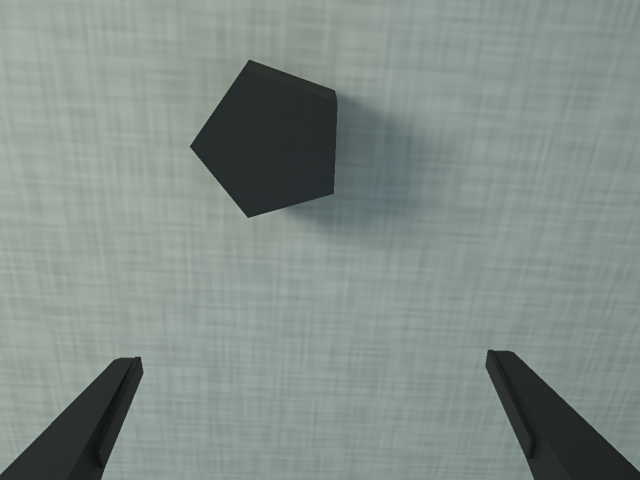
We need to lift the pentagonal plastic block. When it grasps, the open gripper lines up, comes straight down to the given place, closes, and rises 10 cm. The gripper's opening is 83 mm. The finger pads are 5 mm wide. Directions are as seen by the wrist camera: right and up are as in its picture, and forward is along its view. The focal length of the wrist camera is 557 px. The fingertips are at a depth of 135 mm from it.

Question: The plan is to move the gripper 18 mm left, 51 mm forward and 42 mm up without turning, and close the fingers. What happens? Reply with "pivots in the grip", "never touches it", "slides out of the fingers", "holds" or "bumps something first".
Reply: slides out of the fingers

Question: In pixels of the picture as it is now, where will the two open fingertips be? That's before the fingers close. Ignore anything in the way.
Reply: (138, 204) and (387, 201)

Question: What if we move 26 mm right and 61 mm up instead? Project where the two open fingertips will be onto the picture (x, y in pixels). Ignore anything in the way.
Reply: (250, 110) and (592, 106)
